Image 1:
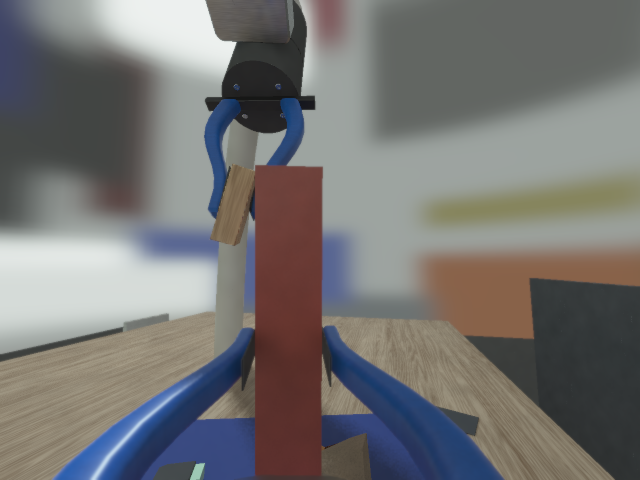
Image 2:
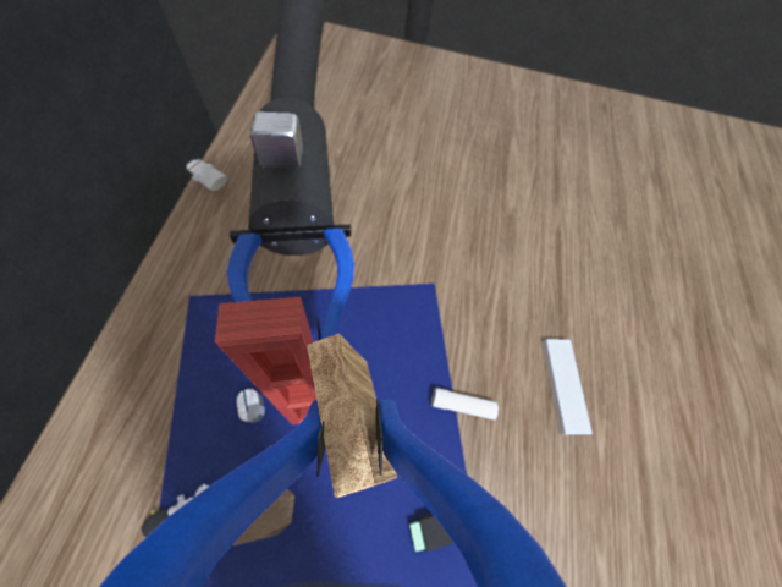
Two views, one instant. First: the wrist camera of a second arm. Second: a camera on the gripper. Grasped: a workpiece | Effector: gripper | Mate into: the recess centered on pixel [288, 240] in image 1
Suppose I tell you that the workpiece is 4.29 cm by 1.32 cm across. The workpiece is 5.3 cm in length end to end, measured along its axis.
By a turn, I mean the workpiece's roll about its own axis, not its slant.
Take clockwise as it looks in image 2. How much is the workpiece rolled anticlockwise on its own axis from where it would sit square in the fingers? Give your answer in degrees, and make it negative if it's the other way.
16

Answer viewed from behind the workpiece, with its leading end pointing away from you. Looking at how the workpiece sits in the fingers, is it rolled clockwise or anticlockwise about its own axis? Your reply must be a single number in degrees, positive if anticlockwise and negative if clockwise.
16

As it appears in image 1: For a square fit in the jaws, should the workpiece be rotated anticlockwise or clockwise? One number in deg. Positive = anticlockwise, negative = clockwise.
16

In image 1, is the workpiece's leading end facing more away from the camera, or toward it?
Toward
